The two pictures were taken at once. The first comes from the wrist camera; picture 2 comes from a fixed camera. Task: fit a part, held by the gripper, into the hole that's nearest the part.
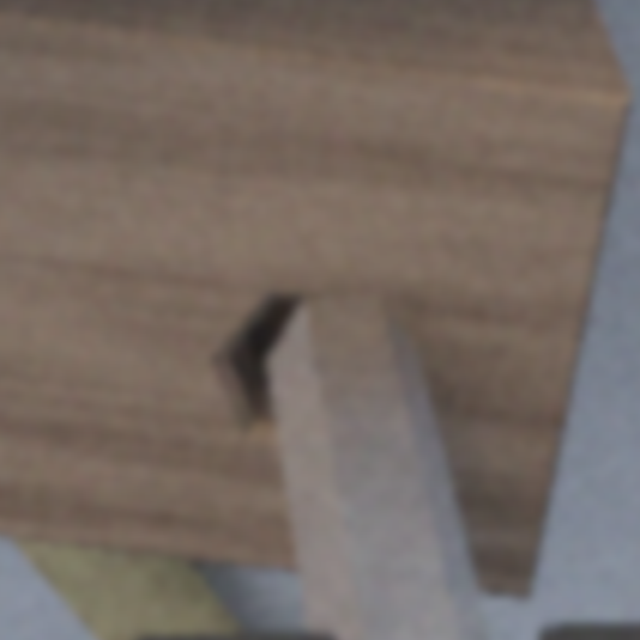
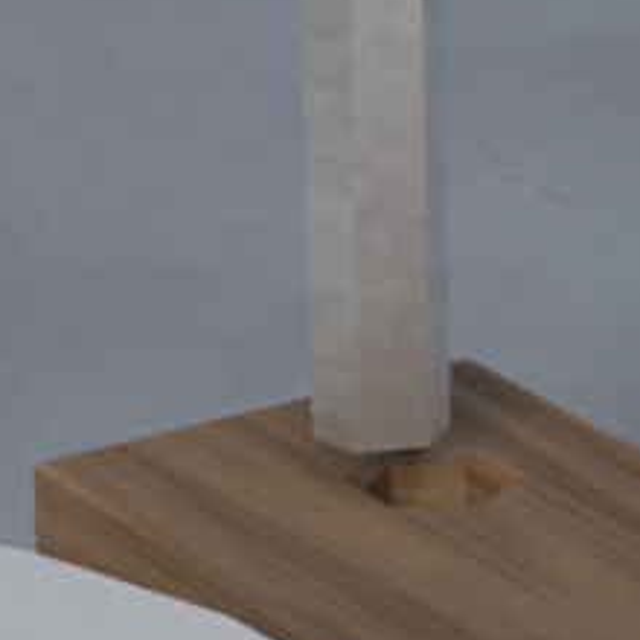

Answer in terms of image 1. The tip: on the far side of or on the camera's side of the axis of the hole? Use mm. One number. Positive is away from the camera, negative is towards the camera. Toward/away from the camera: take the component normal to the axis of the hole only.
-2
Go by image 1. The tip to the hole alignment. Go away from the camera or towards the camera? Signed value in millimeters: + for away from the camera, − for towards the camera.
2
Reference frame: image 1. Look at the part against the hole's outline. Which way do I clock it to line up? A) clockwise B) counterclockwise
A
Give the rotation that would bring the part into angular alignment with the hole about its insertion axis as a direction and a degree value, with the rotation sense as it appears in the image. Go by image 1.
clockwise 10 deg
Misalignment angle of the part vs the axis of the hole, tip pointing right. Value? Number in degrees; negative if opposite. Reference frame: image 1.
-2
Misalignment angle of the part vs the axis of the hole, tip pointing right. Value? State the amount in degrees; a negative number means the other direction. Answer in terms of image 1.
-2
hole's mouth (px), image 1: [305, 372]
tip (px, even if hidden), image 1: [342, 353]
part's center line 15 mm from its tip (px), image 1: [370, 496]
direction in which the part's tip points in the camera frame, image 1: [-0.06, -0.41, 0.91]
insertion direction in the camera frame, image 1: [-0.02, -0.39, 0.92]
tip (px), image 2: [381, 438]
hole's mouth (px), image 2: [432, 476]
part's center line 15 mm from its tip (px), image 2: [376, 174]
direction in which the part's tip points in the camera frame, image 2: [0.03, 0.94, 0.35]
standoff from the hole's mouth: 2 mm
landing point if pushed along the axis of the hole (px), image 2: [381, 476]
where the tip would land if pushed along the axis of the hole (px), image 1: [340, 334]
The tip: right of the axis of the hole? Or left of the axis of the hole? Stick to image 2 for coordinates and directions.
left
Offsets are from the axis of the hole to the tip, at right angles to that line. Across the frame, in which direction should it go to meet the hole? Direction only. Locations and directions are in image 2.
right
